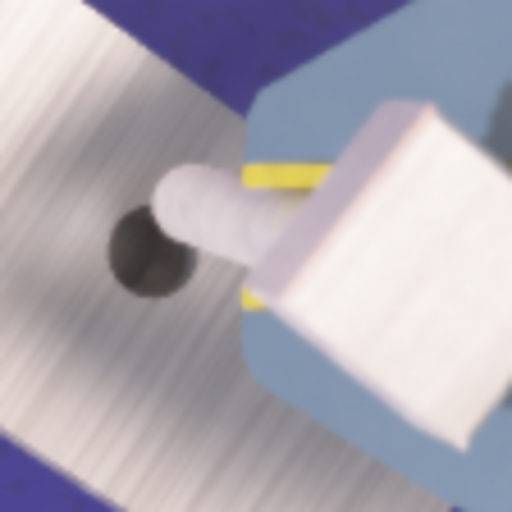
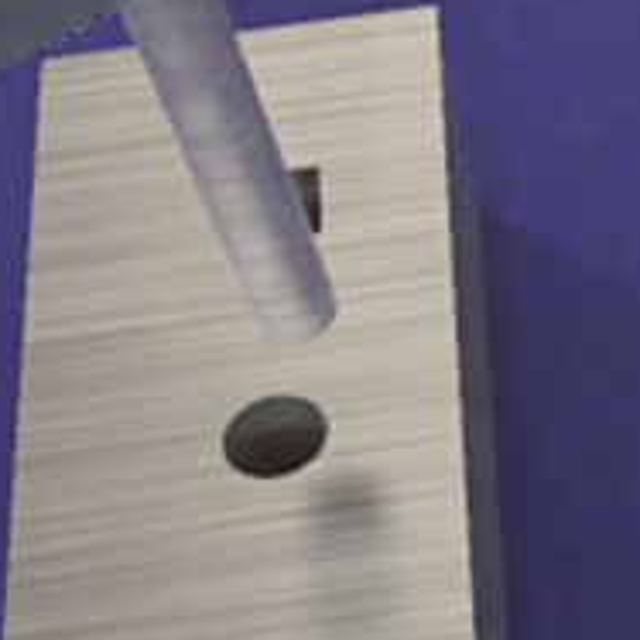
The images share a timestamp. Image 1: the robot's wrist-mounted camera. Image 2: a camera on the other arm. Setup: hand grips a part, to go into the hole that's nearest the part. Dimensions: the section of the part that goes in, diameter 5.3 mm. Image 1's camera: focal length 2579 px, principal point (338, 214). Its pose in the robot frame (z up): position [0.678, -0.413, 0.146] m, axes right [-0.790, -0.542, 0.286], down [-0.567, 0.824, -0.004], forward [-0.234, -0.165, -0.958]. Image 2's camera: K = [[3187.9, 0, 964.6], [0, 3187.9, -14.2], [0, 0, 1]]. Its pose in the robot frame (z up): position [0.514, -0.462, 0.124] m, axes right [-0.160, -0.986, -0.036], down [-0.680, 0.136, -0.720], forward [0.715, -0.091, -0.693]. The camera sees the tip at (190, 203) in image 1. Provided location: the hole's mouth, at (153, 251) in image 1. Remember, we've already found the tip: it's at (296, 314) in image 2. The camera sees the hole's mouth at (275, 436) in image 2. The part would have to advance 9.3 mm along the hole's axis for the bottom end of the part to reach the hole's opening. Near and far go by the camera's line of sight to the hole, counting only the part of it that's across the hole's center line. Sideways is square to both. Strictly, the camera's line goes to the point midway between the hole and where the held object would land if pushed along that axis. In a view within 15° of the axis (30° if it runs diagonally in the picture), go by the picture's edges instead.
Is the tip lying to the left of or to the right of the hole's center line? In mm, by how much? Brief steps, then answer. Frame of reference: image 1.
Tip at (190, 203), hole at (153, 251)
Gap along the axis ≈ 9.3 mm
Pushed straight in, it lands at (160, 204)
Its miss has a component of 6.5 px to the right
Scale that way ≈ 13.8 px/mm
Offset = 6.5 / 13.8 = 0.5 mm
Final answer: Right, 0.5 mm
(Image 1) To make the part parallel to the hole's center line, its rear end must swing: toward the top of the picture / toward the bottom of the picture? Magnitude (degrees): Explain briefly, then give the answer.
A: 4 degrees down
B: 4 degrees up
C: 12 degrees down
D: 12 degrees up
Tip at (190, 203)
50 mm back along its center line: (398, 263)
If it were straight, that would be at (427, 195)
The difference has a component of 68.4 px toward the bottom of the picture
At about 20.48 px/mm, that's 68.4 / 20.48 = 3.3 mm
Its rear end leans asin(3.3 / 50) = 4° that way, so its tip points toward the top of the picture
Final answer: B
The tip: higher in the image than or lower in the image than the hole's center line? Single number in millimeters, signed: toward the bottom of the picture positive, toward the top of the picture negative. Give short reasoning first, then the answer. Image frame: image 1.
Tip at (190, 203), hole at (153, 251)
Gap along the axis ≈ 9.3 mm
Pushed straight in, it lands at (160, 204)
Its miss has a component of 47.3 px toward the top of the picture
Scale that way ≈ 14.11 px/mm
Offset = 47.3 / 14.11 = 3.4 mm
Final answer: -3.4
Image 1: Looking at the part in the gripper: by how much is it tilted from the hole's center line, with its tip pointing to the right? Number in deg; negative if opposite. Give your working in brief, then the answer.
Tip at (190, 203)
50 mm back along its center line: (398, 263)
If it were straight, that would be at (427, 195)
The difference has a component of 27.4 px to the left
At about 19.45 px/mm, that's 27.4 / 19.45 = 1.4 mm
Its rear end leans asin(1.4 / 50) = 2° that way, so its tip points to the right
Final answer: +2
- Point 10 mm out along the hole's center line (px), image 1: (186, 253)
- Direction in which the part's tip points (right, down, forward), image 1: [-0.26, -0.06, 0.96]
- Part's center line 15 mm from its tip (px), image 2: (231, 152)
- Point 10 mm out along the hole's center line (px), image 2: (244, 333)
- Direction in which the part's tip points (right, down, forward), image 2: [0.10, 0.70, 0.71]
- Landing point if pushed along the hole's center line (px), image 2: (323, 410)
